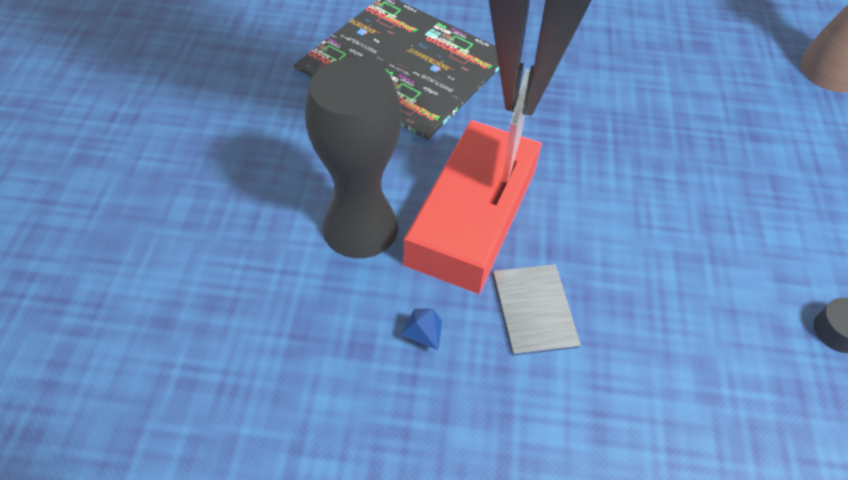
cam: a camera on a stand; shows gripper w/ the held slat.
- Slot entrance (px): x=503, y=181
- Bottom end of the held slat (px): x=512, y=156
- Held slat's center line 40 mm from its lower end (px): x=521, y=101
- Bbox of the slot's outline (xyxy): [488, 158, 518, 206]
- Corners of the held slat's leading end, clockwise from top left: x=516, y=130, x=522, y=132, x=507, y=183, x=501, y=181
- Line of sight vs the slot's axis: 42°
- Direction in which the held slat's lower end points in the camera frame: [0.02, 0.48, 0.88]
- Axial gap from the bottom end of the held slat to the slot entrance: 11.8 mm
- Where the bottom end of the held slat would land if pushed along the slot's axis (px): x=508, y=173
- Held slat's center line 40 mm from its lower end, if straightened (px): x=525, y=92

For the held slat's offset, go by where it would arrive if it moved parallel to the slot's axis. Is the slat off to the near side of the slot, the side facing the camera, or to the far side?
far

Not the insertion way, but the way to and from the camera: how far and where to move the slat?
6.0 mm closer to the camera

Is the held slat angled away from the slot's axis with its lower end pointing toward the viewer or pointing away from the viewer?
Away

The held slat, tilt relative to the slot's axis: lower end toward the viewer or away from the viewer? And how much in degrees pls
Away, 8°

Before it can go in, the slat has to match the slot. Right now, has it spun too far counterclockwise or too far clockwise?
counterclockwise

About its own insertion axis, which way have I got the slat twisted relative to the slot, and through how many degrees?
Counterclockwise, through 7 degrees.
